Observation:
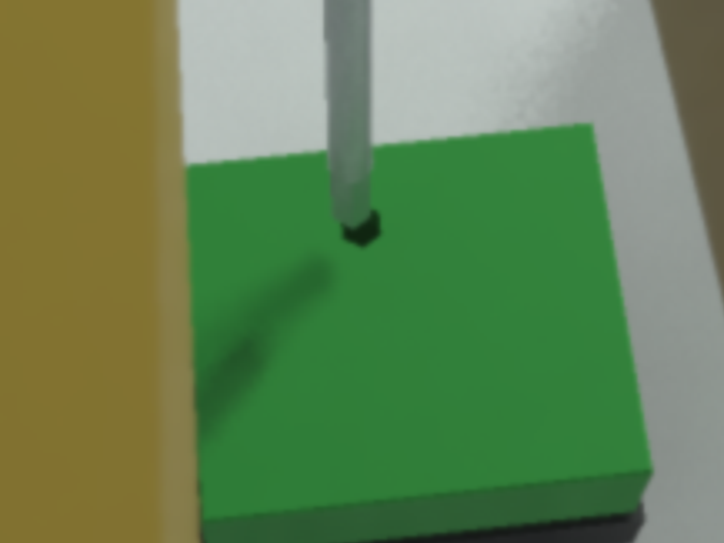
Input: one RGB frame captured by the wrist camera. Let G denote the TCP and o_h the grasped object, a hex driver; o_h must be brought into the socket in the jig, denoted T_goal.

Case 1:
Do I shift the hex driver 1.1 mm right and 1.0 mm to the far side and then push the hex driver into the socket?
No. Swing the hex driver's upper end 10° to the near side, pivoting on its tip. Then make that move, and guide it straight in.
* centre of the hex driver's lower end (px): [351, 208]
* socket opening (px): [360, 225]
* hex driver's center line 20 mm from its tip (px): [349, 112]
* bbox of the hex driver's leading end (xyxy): [331, 189, 370, 228]
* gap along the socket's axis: 9.3 mm
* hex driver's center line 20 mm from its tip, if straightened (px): [352, 146]
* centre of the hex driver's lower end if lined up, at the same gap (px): [361, 199]
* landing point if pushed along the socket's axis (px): [350, 234]
